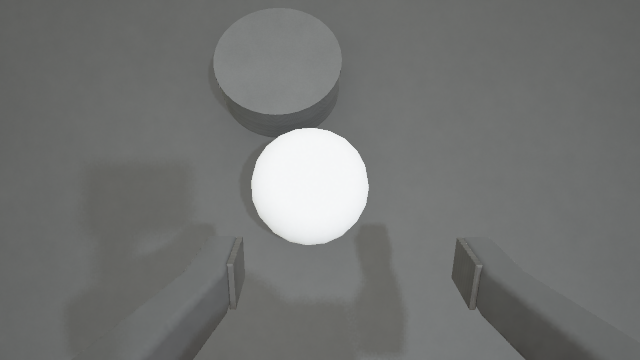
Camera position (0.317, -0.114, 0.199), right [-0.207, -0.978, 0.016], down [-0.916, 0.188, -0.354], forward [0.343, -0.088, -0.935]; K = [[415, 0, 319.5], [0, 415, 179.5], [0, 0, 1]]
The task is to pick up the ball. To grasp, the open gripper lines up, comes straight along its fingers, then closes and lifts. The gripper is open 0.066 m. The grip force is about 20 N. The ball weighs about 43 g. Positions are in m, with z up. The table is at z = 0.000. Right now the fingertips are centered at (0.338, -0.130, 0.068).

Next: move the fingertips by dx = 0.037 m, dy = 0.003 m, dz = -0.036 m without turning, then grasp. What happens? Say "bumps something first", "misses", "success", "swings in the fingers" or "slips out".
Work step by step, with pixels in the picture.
Open fingertips: (238, 188) and (393, 189)
Their height above the table: 0.033 m
Way in: clear.
The fingers overlap it by 0.018 m from their tips.
Width at the pads: 0.047 m
Once gripped, the pads press on it about 15° from head-on.
Weight: about 43 g
Center of mass: (310, 186)
The pads can hold that.
Answer: success

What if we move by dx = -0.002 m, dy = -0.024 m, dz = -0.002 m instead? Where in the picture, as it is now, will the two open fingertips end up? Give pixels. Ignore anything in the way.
(319, 250) and (523, 251)

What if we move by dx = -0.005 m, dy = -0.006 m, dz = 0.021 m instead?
(258, 257) and (506, 258)

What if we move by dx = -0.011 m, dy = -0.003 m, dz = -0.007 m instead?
(263, 291) and (466, 291)

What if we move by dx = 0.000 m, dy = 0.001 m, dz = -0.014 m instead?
(248, 264) and (439, 265)

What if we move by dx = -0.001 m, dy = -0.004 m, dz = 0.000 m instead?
(256, 258) and (466, 259)

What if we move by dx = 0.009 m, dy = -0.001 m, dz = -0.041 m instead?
(258, 252) and (417, 252)

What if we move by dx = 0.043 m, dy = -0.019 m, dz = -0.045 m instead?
(287, 173) and (432, 174)
